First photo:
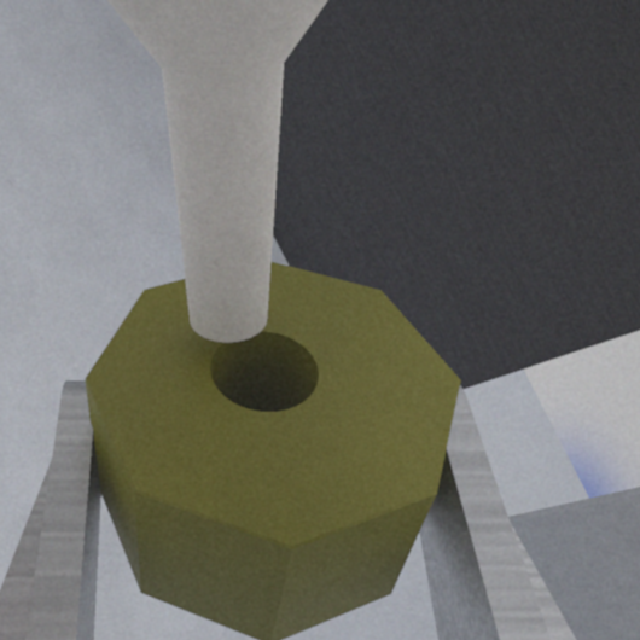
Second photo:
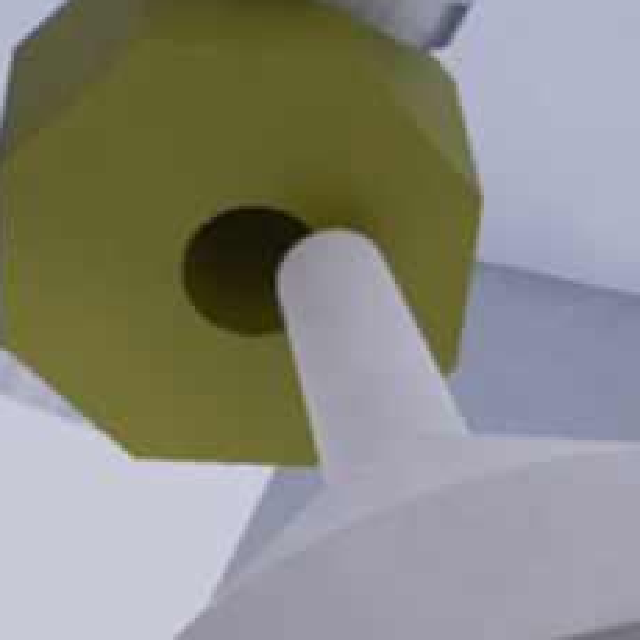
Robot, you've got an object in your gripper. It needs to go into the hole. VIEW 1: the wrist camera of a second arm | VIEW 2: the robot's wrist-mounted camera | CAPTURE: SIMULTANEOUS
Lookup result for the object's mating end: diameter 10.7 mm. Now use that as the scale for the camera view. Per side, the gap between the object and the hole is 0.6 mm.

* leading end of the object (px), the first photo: (228, 317)
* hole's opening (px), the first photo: (264, 369)
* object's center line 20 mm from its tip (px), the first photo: (224, 149)
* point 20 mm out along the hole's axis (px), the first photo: (283, 223)
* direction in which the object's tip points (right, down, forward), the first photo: [0.07, 0.77, 0.64]
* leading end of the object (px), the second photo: (331, 279)
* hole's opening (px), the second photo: (255, 272)
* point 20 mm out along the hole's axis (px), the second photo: (261, 418)
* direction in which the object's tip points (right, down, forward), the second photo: [-0.22, -0.67, 0.71]
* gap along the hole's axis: 0.0035 m
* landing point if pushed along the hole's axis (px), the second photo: (329, 256)
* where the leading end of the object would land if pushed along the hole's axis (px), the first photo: (226, 339)
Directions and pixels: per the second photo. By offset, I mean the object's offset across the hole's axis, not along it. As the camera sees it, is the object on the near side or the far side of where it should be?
the near side
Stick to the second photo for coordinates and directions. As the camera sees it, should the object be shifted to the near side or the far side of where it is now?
the far side
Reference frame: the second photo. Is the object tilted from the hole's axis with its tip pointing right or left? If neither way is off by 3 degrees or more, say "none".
left
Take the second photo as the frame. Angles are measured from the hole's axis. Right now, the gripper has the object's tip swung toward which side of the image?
Left
